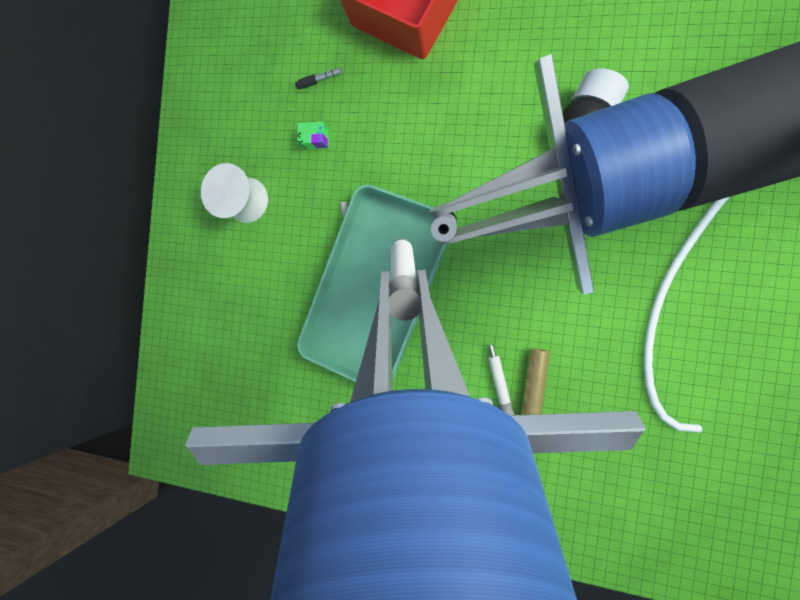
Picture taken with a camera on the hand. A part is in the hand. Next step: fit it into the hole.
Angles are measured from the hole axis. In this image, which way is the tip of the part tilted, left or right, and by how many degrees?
Left, 9 degrees
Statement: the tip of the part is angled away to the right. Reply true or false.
false
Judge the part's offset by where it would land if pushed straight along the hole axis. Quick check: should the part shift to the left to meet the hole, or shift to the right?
It should shift to the right.
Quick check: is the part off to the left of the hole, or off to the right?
It's off to the left.
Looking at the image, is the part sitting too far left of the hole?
Yes
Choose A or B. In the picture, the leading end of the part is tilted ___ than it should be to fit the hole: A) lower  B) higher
B
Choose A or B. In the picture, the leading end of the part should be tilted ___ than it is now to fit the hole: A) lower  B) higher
A
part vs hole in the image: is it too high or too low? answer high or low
low
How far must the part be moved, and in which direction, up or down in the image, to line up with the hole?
7 mm up
